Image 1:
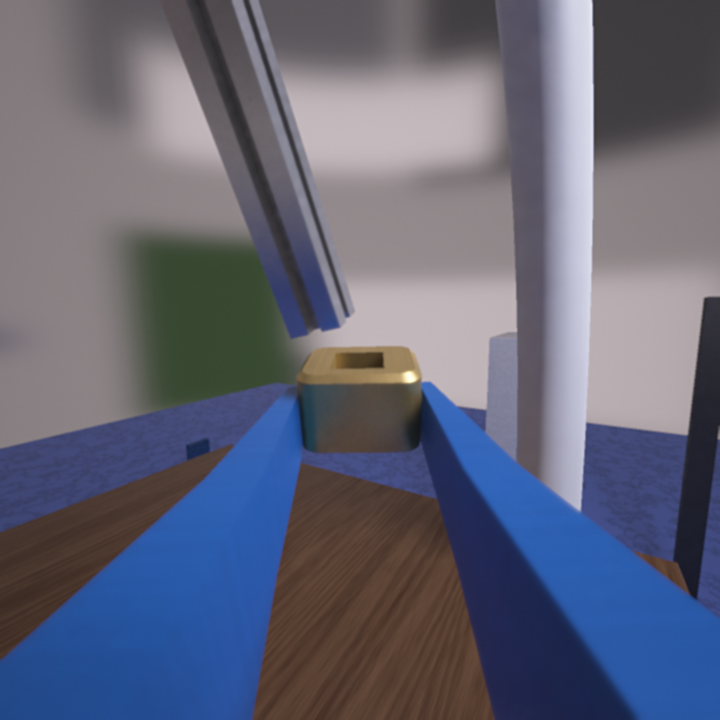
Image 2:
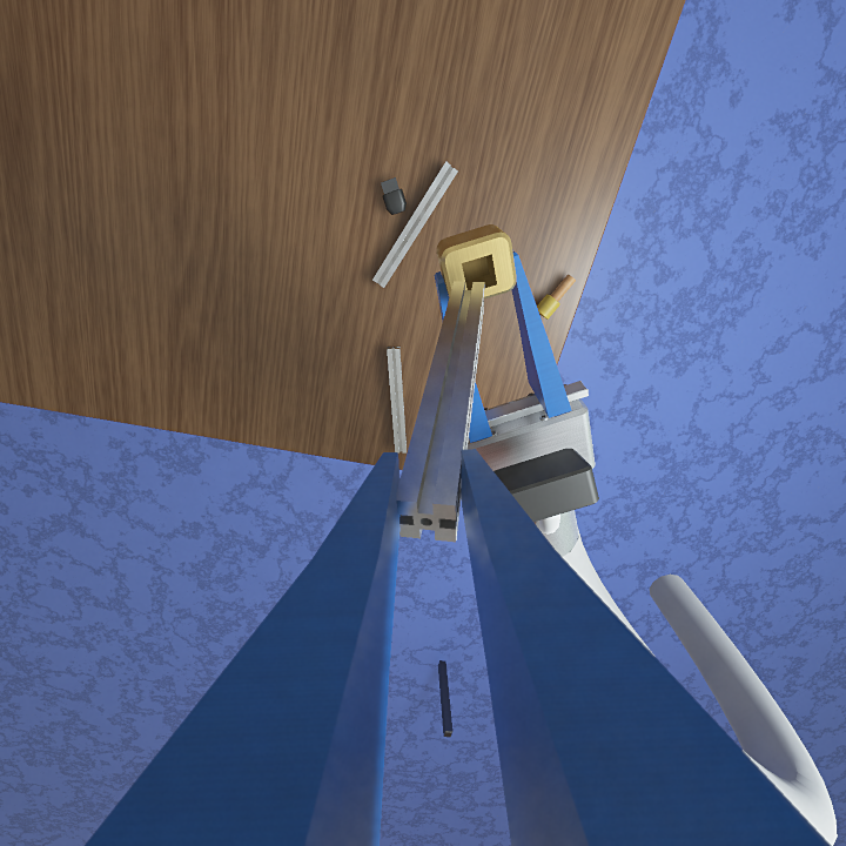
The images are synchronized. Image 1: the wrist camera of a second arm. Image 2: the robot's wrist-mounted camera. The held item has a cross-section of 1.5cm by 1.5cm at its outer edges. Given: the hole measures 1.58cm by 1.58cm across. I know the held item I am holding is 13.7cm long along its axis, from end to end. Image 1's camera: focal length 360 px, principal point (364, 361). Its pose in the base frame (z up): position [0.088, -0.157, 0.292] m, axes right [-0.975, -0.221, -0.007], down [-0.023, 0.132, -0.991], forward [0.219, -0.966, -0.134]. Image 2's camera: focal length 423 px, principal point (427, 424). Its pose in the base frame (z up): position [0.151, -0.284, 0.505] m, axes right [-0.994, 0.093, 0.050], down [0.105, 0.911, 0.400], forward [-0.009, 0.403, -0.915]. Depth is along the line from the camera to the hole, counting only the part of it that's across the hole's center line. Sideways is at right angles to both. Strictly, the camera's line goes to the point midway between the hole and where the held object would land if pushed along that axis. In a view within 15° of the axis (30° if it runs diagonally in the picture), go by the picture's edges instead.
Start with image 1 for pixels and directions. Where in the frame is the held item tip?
(324, 324)
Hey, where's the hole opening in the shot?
(358, 360)
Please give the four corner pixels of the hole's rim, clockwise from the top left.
(335, 352), (383, 351), (384, 368), (329, 369)
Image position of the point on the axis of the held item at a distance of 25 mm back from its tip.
(293, 235)
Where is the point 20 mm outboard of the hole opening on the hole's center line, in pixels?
(355, 294)
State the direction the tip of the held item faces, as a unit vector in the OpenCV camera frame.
[0.29, 0.90, 0.34]
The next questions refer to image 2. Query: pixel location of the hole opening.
(479, 274)
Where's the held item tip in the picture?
(468, 296)
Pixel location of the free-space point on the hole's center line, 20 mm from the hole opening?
(487, 285)
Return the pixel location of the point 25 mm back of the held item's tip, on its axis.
(464, 319)
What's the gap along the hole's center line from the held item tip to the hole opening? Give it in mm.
12.5 mm
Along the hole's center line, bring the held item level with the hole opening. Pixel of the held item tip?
(464, 288)
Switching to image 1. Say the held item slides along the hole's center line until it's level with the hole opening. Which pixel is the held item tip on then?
(327, 366)
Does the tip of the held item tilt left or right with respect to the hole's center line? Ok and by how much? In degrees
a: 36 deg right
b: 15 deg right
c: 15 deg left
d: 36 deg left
b
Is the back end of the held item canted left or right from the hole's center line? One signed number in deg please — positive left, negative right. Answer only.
15
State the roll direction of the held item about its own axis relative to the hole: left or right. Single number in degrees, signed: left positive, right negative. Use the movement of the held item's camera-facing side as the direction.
12
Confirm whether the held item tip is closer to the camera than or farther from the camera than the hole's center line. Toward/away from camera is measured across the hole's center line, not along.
Closer
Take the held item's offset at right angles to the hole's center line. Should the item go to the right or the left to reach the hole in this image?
The right
